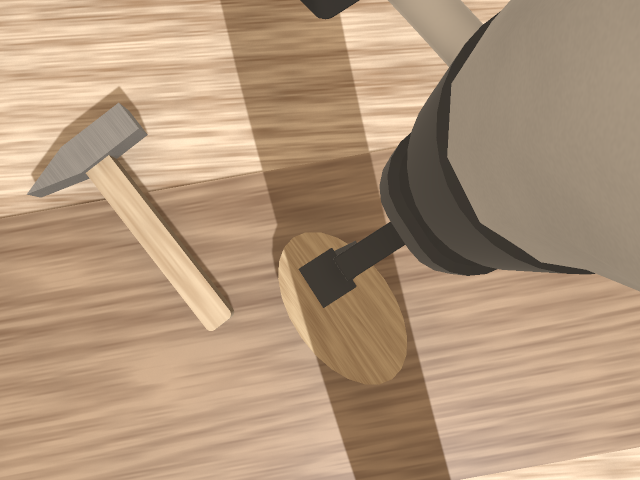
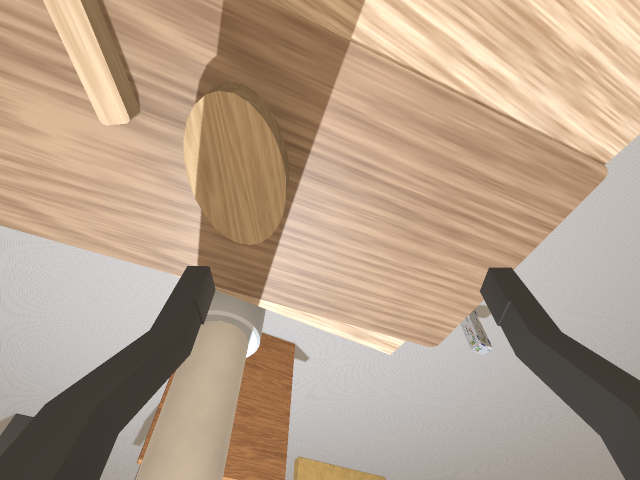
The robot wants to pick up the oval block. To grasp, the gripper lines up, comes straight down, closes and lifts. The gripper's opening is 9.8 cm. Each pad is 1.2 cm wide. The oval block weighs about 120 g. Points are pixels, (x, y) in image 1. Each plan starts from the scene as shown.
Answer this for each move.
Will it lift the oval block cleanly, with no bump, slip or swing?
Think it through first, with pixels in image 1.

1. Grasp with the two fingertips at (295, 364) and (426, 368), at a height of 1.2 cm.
Way in: clear.
The fingers overlap it by 1.6 cm from their tips.
They meet a corner or a slope.
That's too steep for friction to hold.
Answer: No.

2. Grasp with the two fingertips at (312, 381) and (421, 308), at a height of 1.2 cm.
Way in: clear.
The fingers overlap it by 1.6 cm from their tips.
Width at the pads: 6.4 cm
Once gripped, the pads press on it about 15° from head-on.
Weight: about 120 g
Center of mass: (341, 306), 3.4 cm horizontally from the middle of where it's gripped
The pads can hold that.
Answer: Yes.
